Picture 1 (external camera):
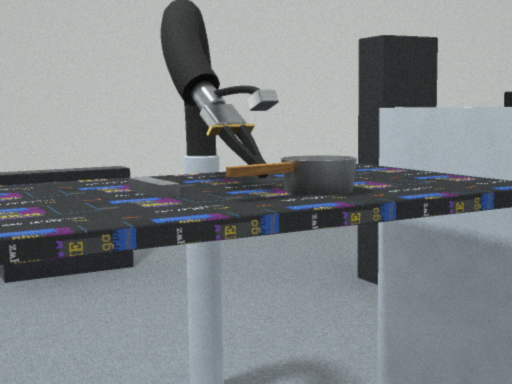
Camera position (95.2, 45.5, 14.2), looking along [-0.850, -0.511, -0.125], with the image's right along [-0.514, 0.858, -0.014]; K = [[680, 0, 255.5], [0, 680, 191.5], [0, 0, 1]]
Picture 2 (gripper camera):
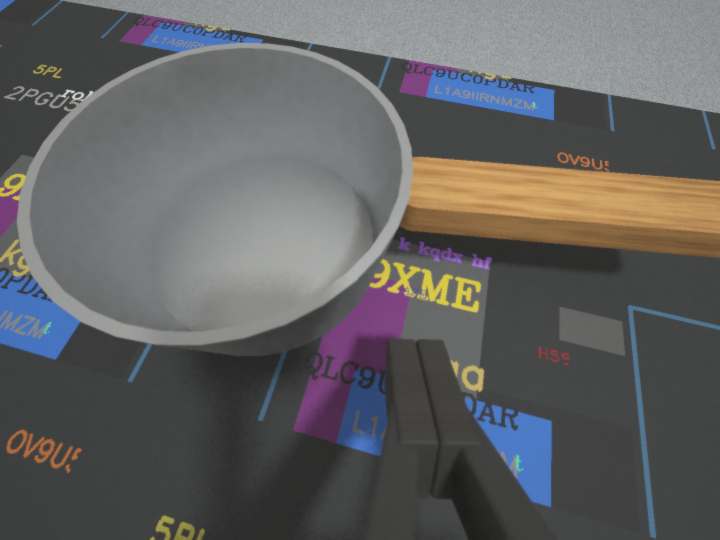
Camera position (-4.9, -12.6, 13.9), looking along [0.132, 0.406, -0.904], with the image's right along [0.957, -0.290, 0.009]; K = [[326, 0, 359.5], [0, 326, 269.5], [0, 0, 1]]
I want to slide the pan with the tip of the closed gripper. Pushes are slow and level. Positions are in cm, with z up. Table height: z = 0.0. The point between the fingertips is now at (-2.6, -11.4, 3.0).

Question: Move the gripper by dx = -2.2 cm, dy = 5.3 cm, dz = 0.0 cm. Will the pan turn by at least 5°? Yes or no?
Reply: No

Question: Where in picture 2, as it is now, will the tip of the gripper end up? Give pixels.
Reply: (310, 243)
